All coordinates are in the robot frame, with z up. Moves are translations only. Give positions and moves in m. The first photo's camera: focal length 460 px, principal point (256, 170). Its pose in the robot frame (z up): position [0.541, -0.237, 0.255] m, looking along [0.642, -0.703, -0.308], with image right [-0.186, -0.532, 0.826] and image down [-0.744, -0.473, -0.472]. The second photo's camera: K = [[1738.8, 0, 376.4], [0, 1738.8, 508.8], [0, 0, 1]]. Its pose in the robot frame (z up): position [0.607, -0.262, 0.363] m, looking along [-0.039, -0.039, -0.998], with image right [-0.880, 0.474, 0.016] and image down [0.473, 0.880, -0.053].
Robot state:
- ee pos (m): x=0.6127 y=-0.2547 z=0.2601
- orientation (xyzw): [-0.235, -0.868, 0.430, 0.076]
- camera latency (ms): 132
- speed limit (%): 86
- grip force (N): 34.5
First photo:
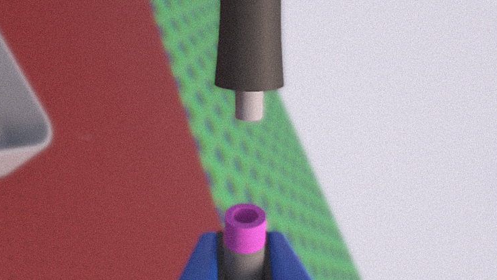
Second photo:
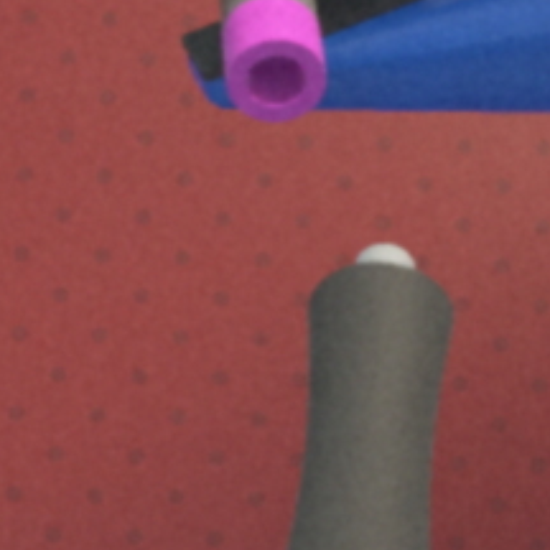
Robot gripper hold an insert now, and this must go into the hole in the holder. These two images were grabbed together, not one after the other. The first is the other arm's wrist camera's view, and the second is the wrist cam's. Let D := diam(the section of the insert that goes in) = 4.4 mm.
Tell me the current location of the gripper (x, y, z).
x=0.6127 y=-0.2547 z=0.2601
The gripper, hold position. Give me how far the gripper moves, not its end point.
x=0.0000 y=0.0000 z=0.0000
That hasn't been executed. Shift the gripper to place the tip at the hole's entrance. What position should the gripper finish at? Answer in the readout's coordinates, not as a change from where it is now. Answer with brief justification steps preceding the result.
Now at x=0.6127 y=-0.2547 z=0.2601
Move by x=-0.0009 y=-0.0201 z=-0.0142
x: 0.6127 - 0.0009 = 0.6118
y: -0.2547 - 0.0201 = -0.2748
z: 0.2601 - 0.0142 = 0.2459
Answer: x=0.6118 y=-0.2748 z=0.2459
